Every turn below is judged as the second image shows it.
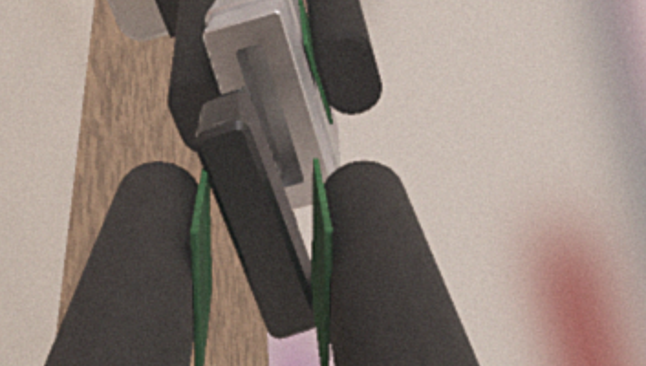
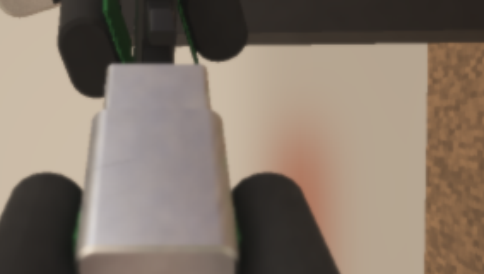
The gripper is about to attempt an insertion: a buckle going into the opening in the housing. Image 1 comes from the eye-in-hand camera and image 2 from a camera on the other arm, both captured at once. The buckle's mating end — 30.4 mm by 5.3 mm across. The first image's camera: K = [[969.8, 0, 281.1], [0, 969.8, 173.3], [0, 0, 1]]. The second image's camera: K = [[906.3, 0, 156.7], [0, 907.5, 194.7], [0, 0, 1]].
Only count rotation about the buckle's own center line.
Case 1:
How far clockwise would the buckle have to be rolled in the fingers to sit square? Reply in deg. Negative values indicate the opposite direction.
-19
